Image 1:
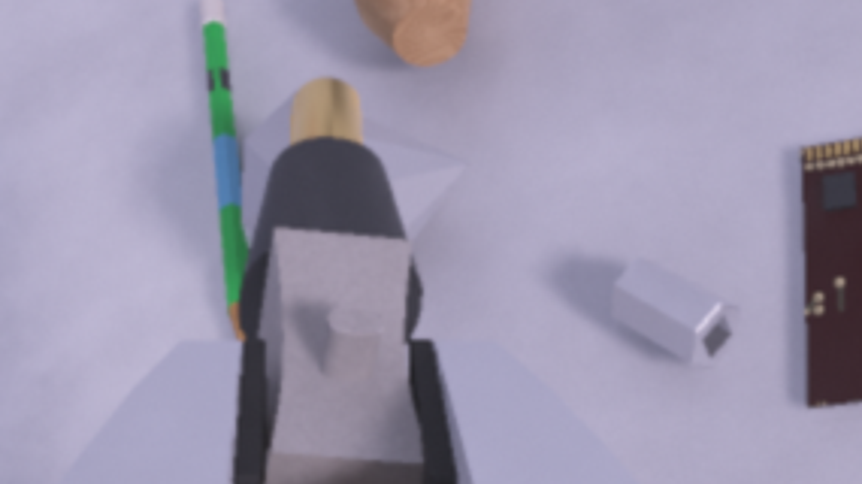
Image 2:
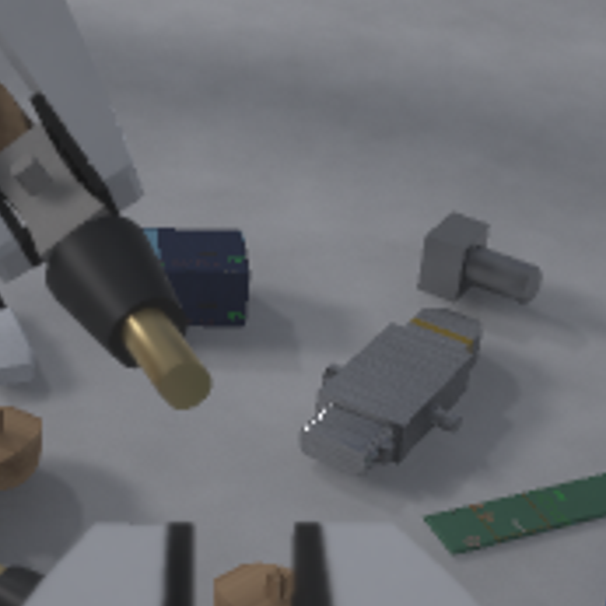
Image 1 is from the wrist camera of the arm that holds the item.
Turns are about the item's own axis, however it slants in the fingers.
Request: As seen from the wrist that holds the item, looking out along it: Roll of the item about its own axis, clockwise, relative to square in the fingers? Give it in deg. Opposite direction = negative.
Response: +7.0
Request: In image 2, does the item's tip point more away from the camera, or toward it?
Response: toward
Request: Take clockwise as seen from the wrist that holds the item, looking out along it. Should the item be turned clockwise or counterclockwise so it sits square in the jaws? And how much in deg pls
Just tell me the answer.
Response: 7.0° counterclockwise
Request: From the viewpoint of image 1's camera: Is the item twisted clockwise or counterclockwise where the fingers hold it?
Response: clockwise
